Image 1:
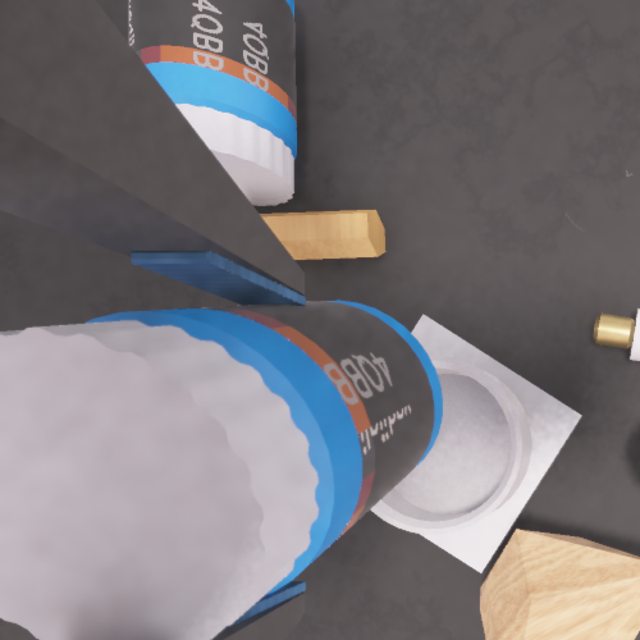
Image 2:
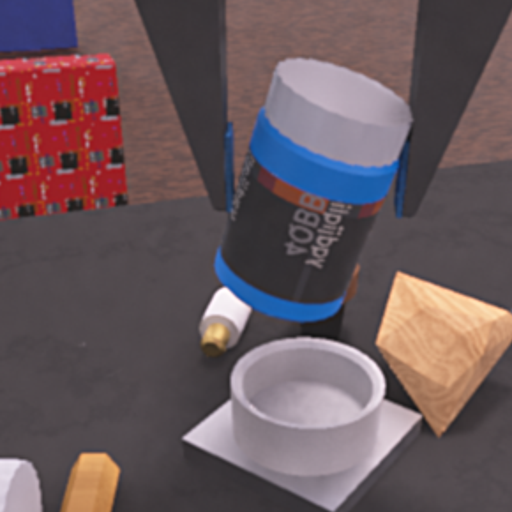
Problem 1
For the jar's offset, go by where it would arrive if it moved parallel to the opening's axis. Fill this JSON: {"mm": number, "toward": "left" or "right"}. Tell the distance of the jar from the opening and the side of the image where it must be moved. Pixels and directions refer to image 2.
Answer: {"mm": 12.0, "toward": "right"}

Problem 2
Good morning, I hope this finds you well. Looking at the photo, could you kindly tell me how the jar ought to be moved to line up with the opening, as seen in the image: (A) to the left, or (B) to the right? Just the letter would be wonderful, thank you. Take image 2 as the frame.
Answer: B

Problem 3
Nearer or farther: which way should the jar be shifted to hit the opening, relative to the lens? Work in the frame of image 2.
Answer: Farther

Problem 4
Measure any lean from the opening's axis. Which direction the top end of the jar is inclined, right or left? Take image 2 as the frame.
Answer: It is inclined to the right.

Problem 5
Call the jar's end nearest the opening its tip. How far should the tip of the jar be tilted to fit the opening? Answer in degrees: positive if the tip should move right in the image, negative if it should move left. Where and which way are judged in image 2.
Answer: +16°
